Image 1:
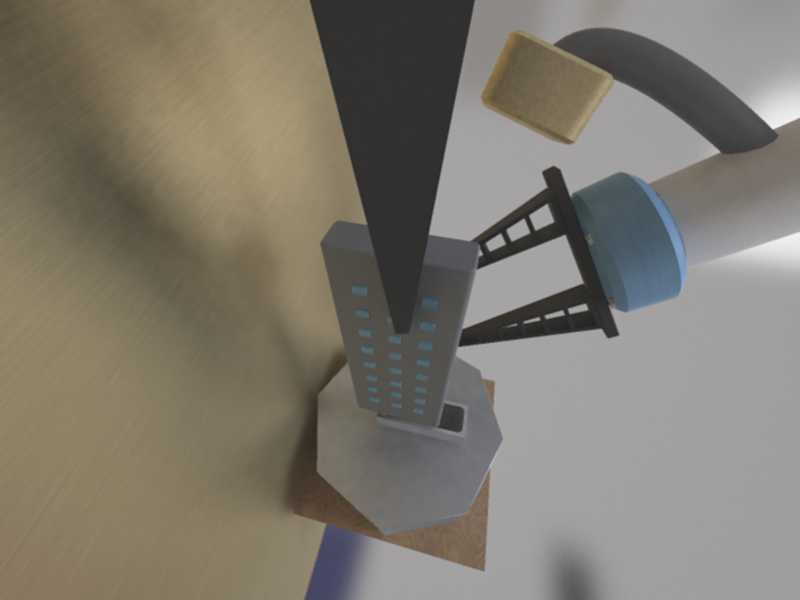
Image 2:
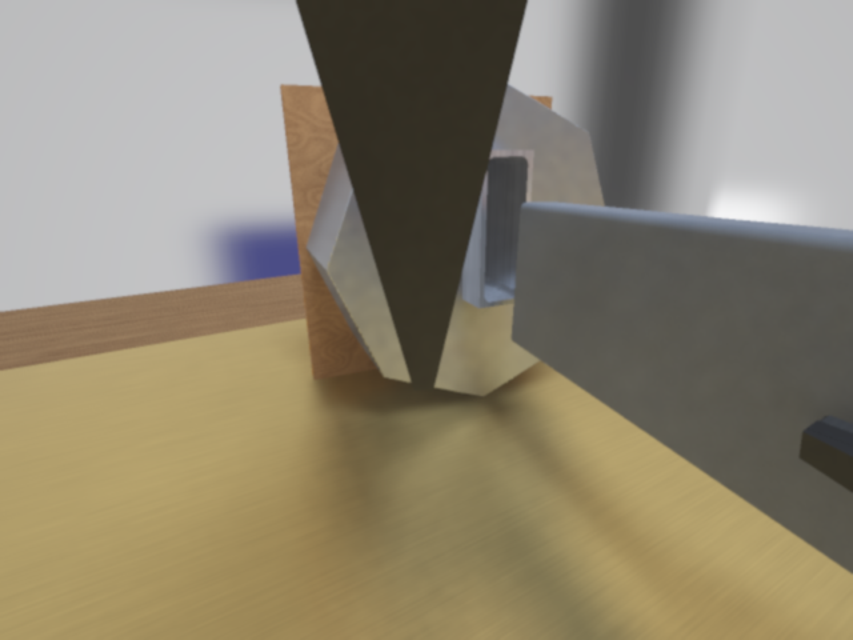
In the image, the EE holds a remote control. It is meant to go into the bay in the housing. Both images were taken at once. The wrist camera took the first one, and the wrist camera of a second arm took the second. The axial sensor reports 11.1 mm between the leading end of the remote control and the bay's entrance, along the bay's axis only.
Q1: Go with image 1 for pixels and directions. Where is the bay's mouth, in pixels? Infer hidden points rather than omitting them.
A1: [422, 410]
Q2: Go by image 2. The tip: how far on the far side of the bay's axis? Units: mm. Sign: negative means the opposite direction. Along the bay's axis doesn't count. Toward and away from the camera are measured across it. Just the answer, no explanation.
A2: 8
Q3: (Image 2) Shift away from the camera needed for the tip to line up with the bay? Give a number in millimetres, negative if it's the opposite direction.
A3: -8
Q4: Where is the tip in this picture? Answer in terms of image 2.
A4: [532, 274]
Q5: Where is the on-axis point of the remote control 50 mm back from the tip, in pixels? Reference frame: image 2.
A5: [649, 318]
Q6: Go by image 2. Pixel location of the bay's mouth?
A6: [505, 232]
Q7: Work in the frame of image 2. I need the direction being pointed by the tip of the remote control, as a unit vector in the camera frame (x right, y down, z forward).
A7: [-0.31, -0.30, 0.90]
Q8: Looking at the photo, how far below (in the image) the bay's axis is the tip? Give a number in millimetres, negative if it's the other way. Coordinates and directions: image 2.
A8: 11
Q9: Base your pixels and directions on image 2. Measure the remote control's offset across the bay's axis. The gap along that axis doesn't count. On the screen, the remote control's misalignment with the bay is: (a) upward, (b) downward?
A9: (b) downward
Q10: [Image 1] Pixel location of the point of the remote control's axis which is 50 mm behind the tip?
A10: [399, 360]
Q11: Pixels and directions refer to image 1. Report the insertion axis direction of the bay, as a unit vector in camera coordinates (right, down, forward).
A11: [0.01, 0.63, 0.78]
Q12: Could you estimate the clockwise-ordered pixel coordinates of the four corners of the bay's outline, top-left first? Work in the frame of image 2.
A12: [487, 156], [528, 156], [521, 297], [484, 302]
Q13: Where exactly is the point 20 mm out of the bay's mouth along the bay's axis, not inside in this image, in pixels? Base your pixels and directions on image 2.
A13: [540, 239]
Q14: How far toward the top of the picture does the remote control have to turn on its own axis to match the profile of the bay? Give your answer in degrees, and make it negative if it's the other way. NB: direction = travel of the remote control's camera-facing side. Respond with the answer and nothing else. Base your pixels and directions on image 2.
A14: -1.4
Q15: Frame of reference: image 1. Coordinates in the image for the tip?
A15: [399, 406]
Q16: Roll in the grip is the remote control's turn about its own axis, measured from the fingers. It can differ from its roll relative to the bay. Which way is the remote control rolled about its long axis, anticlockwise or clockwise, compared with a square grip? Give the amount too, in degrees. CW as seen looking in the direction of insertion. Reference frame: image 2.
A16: Clockwise, 16.1 deg
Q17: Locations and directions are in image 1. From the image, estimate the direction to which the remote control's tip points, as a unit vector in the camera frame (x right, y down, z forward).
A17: [0.00, 0.67, 0.74]
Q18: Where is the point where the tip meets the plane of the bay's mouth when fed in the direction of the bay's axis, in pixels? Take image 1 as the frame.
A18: [399, 412]
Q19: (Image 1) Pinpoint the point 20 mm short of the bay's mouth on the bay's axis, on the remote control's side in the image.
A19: [424, 398]
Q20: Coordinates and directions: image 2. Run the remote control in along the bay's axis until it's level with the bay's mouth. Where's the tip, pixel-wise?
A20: [514, 268]
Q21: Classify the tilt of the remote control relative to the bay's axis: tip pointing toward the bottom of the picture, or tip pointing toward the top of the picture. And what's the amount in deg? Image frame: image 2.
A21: Up, 1.0 deg
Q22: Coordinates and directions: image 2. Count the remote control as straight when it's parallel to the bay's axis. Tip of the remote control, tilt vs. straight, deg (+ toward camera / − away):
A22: -2.9°
